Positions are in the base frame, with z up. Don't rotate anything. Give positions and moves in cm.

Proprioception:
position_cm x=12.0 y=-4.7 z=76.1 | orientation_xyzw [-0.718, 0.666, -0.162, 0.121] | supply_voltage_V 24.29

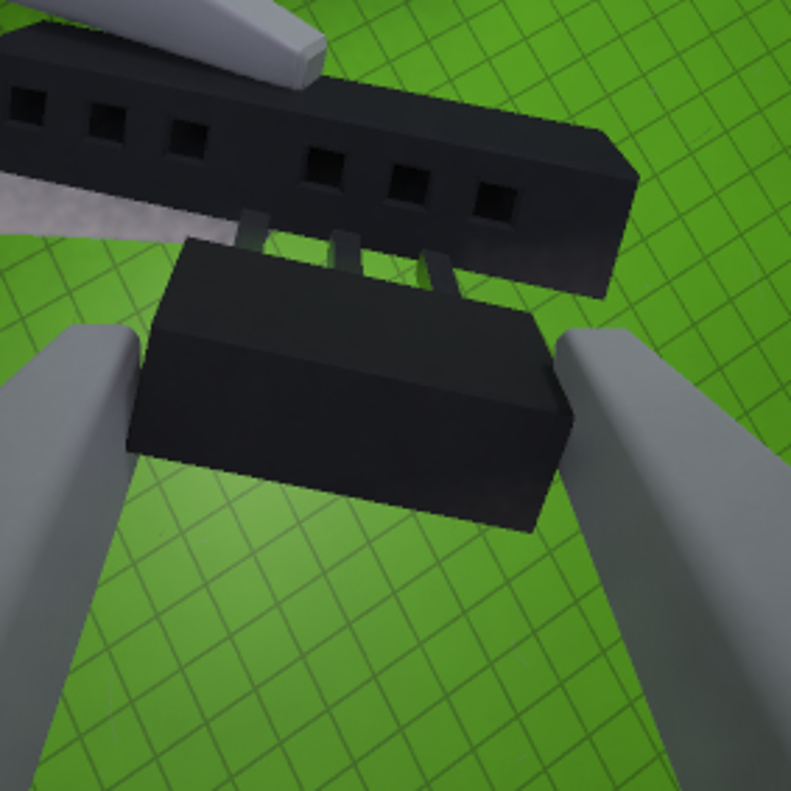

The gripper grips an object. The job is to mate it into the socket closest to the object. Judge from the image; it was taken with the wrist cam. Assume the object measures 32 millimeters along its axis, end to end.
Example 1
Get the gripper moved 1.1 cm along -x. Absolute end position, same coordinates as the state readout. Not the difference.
x=10.9 y=-4.7 z=76.1
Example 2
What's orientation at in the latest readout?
[-0.718, 0.666, -0.162, 0.121]
